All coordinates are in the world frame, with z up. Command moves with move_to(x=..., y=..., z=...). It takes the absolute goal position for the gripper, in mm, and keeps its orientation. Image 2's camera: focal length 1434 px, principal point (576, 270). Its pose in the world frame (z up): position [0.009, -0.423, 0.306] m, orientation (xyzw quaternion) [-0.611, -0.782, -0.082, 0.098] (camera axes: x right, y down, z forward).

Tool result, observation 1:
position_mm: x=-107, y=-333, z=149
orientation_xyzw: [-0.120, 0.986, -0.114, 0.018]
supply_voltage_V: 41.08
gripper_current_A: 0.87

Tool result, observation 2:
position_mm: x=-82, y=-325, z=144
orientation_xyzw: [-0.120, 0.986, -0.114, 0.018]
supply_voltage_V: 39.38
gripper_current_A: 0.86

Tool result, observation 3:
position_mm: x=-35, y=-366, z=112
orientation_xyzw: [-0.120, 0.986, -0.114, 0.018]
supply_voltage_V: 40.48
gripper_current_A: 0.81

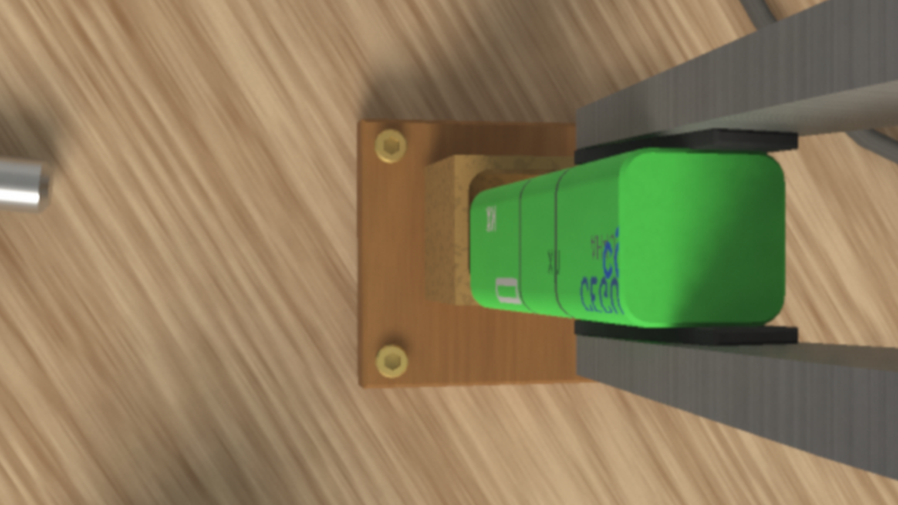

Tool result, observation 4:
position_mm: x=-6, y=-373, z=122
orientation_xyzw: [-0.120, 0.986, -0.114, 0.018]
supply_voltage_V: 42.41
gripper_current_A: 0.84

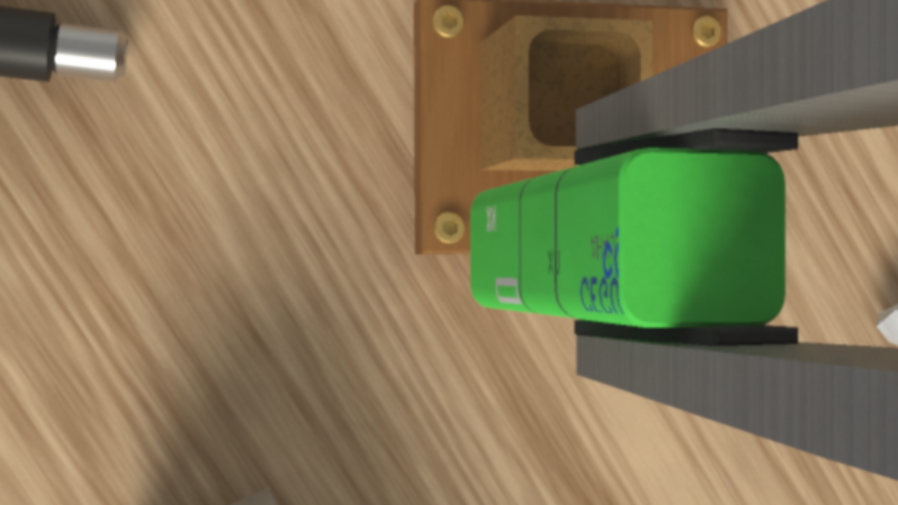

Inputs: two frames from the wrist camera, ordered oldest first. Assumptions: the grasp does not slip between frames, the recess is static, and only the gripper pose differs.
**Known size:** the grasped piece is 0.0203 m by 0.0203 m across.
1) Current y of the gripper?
-373 mm
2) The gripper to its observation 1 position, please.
move_to(x=-107, y=-333, z=149)
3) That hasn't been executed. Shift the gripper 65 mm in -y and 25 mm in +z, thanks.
move_to(x=-6, y=-438, z=147)
